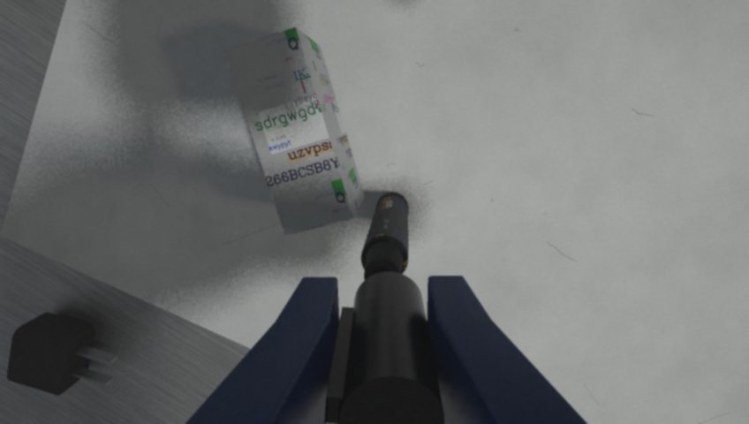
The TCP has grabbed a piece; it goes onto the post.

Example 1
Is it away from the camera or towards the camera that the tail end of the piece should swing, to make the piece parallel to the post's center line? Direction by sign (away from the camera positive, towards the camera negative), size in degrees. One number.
-3

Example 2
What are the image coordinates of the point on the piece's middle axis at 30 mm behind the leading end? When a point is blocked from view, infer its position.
(390, 386)

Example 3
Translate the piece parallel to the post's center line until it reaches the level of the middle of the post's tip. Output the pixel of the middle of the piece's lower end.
(390, 282)

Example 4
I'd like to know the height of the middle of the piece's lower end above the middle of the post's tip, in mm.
12.4 mm

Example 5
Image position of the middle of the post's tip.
(379, 290)

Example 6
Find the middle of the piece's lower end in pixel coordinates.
(388, 302)

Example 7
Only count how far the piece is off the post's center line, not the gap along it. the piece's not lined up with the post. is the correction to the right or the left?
to the left

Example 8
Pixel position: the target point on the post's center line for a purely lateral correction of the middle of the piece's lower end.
(376, 310)

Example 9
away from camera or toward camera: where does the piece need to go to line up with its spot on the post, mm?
away from camera, 2.2 mm

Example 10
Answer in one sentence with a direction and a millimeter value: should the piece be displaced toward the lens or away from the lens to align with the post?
It should be displaced 2.2 mm away from the lens.

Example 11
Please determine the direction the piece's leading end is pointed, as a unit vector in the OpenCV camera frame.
[0.00, -0.27, 0.96]

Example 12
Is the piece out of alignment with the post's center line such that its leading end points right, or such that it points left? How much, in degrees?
Left, 3 degrees
